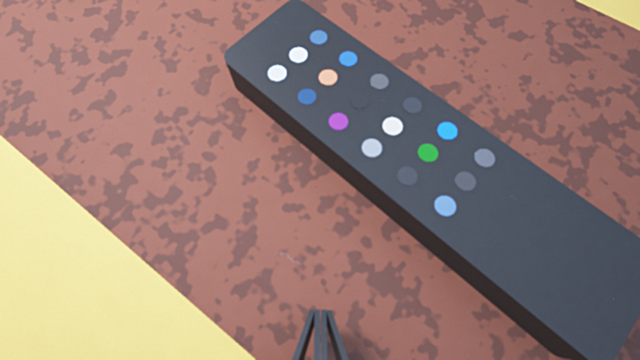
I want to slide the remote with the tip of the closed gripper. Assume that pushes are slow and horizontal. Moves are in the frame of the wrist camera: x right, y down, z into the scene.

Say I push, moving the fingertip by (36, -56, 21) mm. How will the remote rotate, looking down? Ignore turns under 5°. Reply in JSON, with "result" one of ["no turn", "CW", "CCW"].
{"result": "no turn"}

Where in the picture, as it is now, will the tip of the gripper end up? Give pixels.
(410, 152)

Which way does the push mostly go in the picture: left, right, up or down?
up

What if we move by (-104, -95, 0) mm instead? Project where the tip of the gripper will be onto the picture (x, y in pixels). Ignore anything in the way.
(6, 32)
